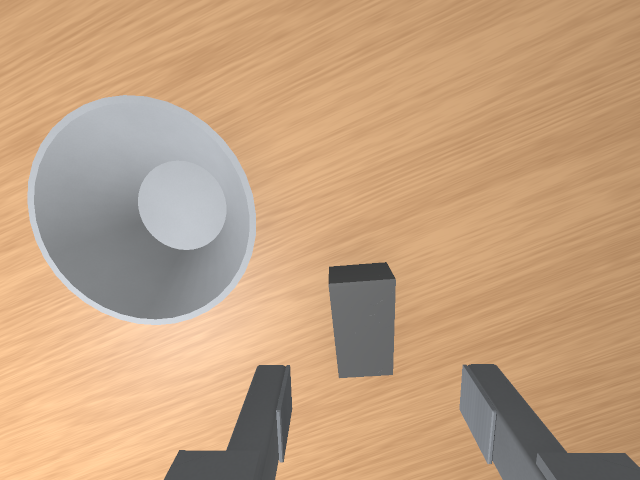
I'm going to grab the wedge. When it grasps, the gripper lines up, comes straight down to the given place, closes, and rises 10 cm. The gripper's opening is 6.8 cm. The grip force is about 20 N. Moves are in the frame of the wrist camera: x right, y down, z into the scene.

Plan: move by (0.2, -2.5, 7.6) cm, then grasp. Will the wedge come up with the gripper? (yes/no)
yes

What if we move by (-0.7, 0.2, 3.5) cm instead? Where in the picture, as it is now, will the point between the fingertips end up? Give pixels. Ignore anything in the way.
(349, 360)

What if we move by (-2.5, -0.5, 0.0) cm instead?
(312, 374)

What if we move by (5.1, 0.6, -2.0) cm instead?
(530, 427)

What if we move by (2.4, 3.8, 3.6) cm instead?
(411, 431)

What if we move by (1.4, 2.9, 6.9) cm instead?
(380, 386)

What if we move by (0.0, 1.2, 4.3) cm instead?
(362, 375)

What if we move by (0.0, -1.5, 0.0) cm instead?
(375, 351)

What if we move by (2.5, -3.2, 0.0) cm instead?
(436, 306)
